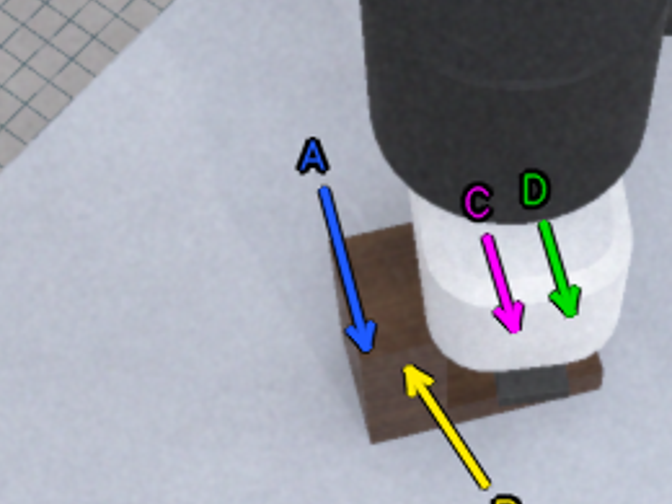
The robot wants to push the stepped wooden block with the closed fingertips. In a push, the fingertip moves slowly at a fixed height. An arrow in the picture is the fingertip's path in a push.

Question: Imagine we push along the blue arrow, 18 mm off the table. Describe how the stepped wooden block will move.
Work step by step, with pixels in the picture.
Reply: The push goes from [324, 190] to [366, 347].
In the picture, it goes mostly down.
The center of mass is at [428, 339]. Projected to the push's height, it's at [428, 348].
The push's line passes left of the center of mass.
Pushing down, left of the center of mass, turns it counterclockwise.
Answer: It slides, and turns counterclockwise by about 40° (seen from above).
